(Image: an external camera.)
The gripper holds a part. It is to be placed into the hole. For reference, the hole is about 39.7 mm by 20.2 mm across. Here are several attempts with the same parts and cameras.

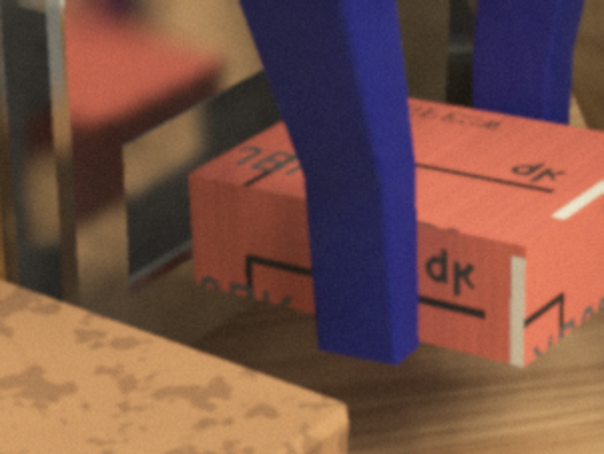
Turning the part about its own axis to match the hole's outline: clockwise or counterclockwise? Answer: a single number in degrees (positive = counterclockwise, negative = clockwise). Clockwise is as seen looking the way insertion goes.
1

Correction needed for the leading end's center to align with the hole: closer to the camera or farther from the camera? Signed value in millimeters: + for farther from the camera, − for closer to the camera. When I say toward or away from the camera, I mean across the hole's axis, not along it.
3.4

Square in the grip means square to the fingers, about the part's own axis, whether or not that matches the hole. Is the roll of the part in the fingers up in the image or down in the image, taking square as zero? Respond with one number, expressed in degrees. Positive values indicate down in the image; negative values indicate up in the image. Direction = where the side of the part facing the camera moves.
1
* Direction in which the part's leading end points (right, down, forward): [-0.73, -0.26, 0.63]
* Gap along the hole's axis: 10.6 mm

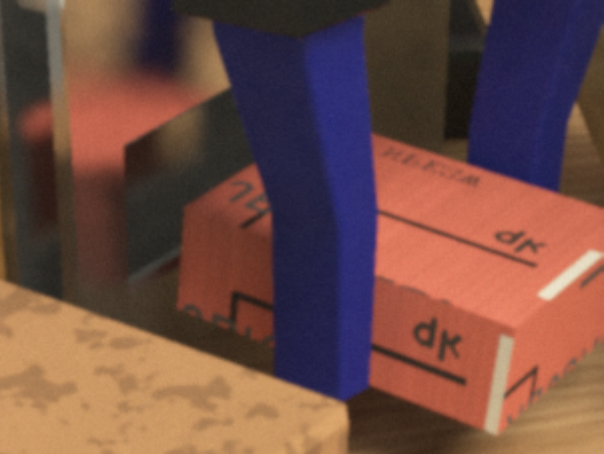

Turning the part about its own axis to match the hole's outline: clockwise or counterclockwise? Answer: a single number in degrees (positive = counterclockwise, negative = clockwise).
1

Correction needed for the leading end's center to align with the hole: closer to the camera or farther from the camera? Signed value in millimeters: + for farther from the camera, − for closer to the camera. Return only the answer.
-3.1

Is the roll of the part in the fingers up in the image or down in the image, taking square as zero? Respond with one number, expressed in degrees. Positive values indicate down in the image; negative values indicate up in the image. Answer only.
4
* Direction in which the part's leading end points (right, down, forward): [-0.77, -0.37, 0.52]
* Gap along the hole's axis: 5.0 mm

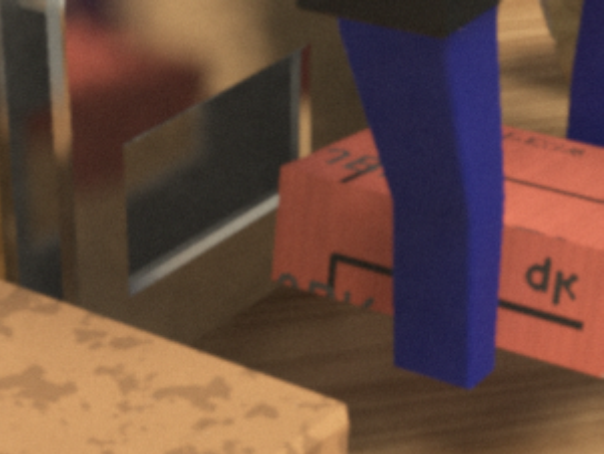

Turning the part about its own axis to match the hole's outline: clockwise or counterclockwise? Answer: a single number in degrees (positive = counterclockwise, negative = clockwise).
8

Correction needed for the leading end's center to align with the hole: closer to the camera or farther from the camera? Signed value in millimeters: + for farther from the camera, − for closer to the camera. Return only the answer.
-3.0

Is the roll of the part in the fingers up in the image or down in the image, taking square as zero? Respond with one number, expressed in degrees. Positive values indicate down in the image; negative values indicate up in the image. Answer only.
-8
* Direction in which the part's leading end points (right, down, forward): [-0.76, -0.30, 0.57]
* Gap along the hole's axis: 18.4 mm

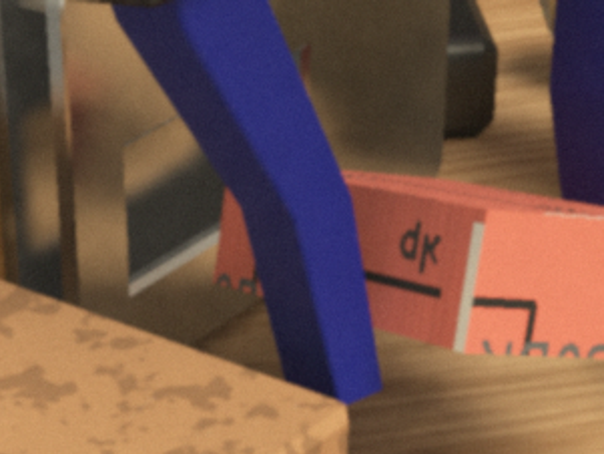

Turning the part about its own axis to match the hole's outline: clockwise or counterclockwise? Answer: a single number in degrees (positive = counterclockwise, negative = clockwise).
21

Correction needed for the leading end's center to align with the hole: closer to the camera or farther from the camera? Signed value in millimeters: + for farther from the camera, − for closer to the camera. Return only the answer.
7.2

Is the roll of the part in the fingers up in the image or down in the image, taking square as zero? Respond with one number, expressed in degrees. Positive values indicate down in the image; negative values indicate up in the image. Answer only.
-21
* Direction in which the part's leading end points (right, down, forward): [-0.46, -0.24, 0.86]
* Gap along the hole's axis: 23.9 mm

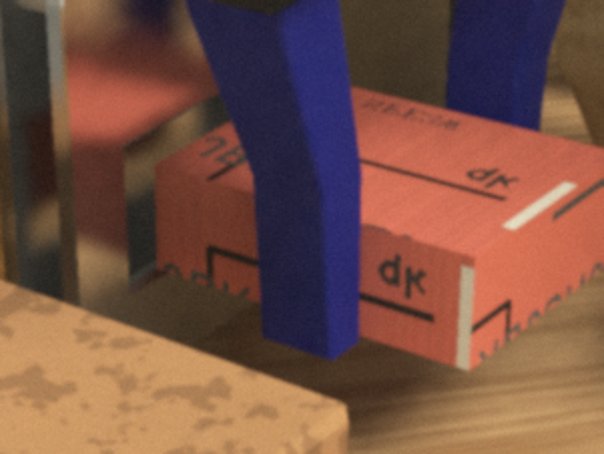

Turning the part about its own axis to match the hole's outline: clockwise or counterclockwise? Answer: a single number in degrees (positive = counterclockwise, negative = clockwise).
0

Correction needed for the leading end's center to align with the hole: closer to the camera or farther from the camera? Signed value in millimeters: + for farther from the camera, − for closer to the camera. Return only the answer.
0.0

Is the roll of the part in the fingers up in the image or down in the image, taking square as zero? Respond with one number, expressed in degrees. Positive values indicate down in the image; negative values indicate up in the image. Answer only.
0
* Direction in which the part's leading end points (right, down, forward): [-0.73, -0.32, 0.60]
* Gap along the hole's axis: 2.3 mm

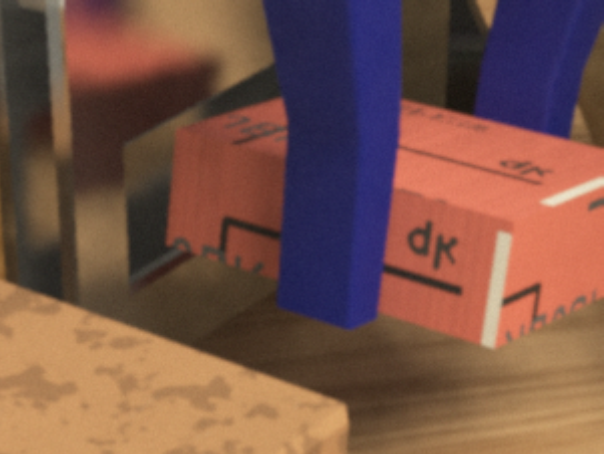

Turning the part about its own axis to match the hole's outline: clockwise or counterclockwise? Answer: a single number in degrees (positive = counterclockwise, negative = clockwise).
10

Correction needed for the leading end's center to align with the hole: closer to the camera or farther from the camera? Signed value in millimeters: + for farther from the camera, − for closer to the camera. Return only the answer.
7.4

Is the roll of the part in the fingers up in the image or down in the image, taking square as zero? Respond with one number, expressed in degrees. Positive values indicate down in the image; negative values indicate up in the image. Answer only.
0
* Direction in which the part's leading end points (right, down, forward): [-0.73, -0.32, 0.60]
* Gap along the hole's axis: 9.2 mm

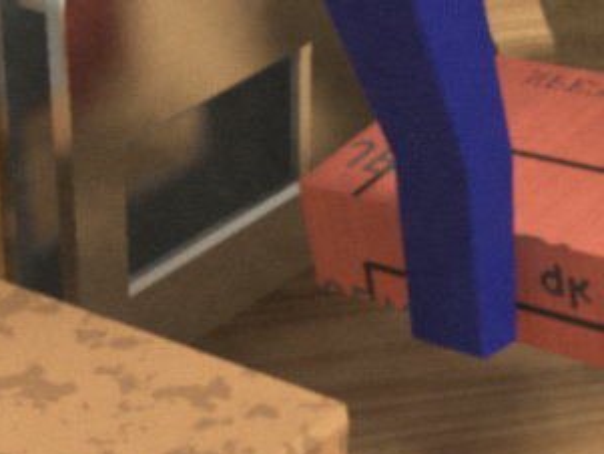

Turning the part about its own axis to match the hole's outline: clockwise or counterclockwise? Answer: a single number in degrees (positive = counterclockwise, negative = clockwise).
-10

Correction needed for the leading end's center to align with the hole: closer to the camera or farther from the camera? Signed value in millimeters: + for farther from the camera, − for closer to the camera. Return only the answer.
2.9

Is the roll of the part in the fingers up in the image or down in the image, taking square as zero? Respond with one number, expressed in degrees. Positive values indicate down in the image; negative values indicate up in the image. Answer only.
10
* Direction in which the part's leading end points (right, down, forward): [-0.65, -0.29, 0.70]
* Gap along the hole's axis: 27.5 mm

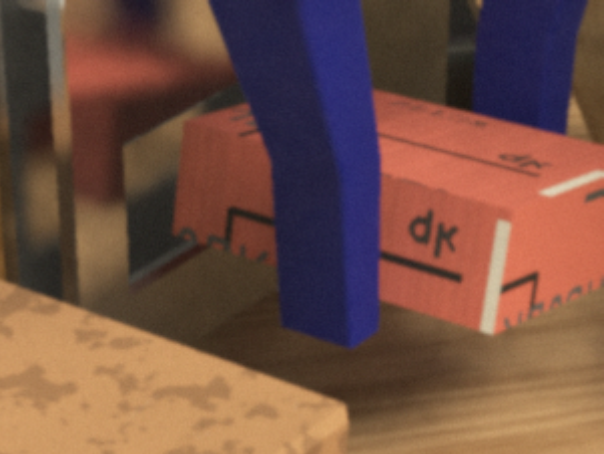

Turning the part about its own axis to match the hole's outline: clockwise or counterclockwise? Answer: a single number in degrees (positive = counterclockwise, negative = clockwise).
11

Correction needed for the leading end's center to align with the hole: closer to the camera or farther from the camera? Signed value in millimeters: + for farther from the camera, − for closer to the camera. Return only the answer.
1.3

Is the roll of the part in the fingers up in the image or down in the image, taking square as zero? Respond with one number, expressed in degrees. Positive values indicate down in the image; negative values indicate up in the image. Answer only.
-11
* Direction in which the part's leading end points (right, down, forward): [-0.73, -0.32, 0.60]
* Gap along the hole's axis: 5.8 mm
